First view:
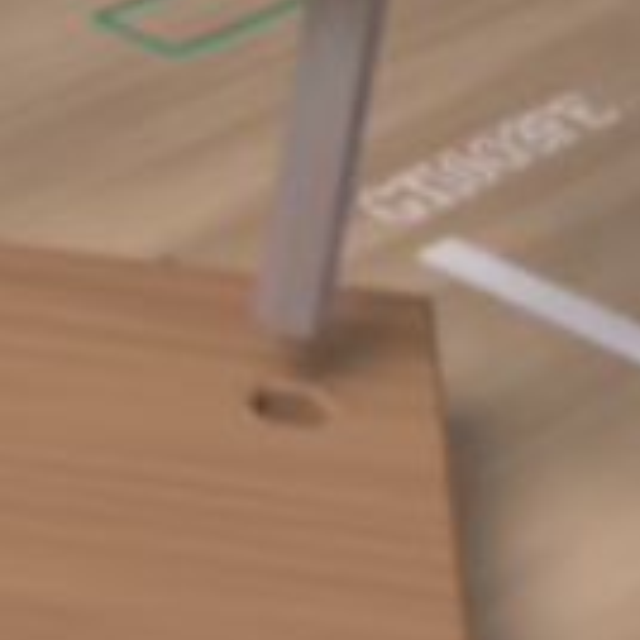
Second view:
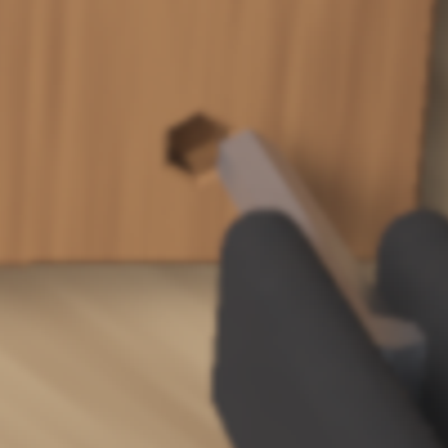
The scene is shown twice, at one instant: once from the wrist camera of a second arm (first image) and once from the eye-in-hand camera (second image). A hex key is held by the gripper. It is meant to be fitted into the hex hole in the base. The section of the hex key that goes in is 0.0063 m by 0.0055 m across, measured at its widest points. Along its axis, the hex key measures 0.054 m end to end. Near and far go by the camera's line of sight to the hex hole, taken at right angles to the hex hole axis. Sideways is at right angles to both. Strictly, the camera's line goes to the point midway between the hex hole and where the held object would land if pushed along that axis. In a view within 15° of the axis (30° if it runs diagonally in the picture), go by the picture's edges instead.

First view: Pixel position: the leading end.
[290, 322]
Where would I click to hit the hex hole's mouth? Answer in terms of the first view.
[291, 403]
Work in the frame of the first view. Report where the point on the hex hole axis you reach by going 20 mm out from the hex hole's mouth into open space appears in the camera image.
[337, 191]
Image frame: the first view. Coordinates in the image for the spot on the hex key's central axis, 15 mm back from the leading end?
[317, 163]
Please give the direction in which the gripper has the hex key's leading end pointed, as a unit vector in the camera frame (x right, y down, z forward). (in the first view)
[-0.01, 0.81, 0.58]
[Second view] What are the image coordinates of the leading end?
[245, 157]
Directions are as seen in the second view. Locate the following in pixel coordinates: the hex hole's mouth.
[200, 148]
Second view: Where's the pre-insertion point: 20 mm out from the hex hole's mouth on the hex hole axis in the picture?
[241, 221]
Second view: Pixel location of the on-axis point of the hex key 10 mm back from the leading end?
[266, 190]
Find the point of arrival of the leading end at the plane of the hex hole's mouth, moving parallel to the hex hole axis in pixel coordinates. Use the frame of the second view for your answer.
[233, 138]
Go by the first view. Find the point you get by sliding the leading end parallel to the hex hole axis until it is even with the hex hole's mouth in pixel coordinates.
[277, 381]
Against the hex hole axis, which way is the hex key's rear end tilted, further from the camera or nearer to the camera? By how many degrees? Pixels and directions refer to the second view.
nearer, 2 degrees
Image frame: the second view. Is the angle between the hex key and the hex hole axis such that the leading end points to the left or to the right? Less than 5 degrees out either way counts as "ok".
ok
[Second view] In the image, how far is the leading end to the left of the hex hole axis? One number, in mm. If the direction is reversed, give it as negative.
-3.4
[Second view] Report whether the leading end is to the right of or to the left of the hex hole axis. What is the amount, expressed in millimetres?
right, 3.4 mm
